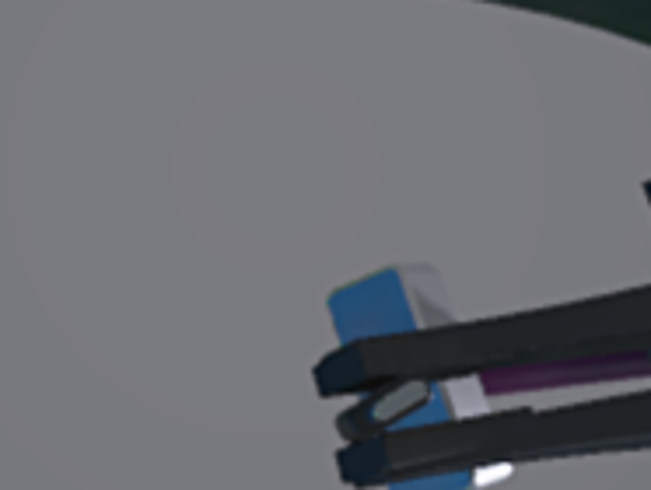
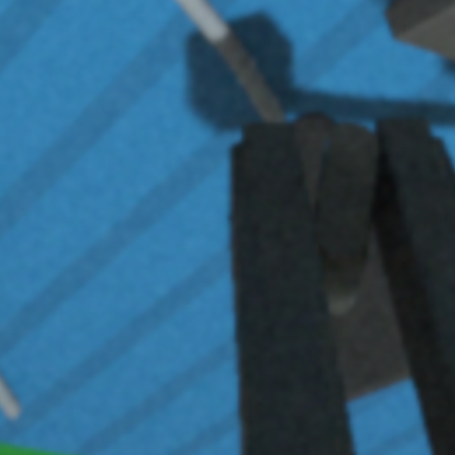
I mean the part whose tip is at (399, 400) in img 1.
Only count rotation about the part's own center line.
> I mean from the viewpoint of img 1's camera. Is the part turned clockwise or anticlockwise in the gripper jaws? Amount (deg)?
Anticlockwise, 16°
